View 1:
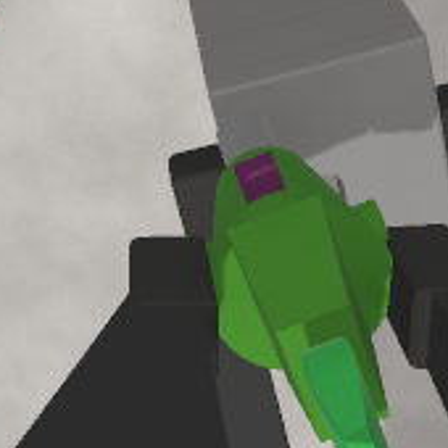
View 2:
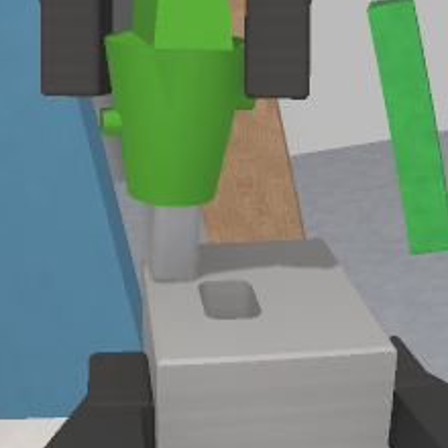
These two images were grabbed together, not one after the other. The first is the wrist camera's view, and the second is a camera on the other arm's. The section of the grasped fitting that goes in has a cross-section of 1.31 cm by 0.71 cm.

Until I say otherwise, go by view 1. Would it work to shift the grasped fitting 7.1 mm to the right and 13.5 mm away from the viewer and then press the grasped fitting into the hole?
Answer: Not yet. Tilt the grasped fitting's rear end 3° to the left, pivoting on its tip. Turn it 6° clockwise, as seen from its rear end. Then make that move, and slide it straight in.
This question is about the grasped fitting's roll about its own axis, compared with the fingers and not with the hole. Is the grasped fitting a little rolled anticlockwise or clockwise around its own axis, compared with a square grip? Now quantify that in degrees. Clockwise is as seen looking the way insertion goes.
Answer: 20° anticlockwise
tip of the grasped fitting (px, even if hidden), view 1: (251, 154)
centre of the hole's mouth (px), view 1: (322, 217)
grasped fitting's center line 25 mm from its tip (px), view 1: (286, 246)
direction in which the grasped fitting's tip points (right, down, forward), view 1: [-0.08, -0.29, 0.95]
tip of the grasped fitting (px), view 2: (168, 265)
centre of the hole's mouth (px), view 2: (229, 298)
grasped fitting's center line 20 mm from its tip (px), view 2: (173, 139)
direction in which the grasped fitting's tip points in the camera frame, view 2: [-0.03, 0.97, 0.23]
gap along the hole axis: 0.4 mm
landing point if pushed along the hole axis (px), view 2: (168, 267)
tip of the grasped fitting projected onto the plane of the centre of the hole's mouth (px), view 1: (251, 153)
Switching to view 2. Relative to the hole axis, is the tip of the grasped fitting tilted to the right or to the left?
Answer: left
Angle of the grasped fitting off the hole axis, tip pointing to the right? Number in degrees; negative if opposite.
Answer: -3
